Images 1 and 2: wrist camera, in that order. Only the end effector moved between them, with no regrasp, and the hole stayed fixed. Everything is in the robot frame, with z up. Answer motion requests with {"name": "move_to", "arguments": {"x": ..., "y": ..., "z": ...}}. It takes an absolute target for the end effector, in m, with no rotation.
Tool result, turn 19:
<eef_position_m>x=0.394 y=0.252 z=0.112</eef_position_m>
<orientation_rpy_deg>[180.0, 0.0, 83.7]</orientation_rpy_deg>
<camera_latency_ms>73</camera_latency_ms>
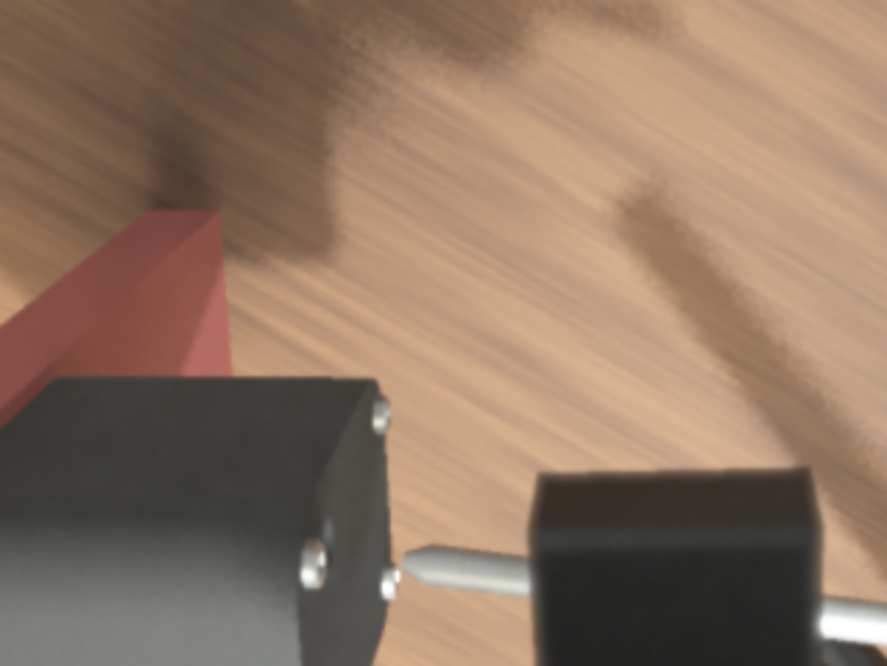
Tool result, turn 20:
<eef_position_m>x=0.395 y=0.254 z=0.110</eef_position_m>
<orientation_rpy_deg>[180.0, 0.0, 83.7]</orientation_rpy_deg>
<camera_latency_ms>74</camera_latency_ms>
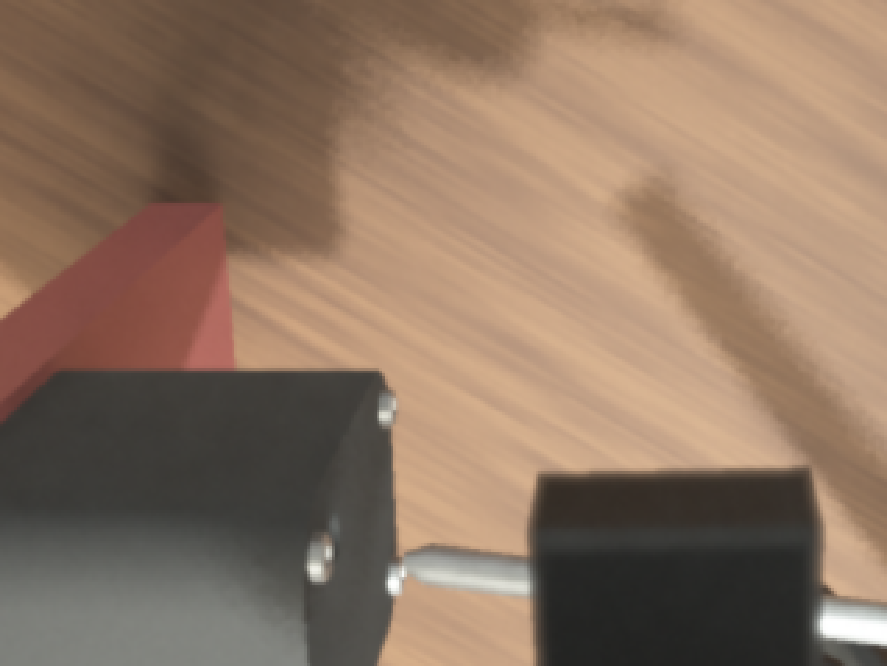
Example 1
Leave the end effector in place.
{"name": "move_to", "arguments": {"x": 0.395, "y": 0.254, "z": 0.110}}

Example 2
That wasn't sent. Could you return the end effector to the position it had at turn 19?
{"name": "move_to", "arguments": {"x": 0.394, "y": 0.252, "z": 0.112}}
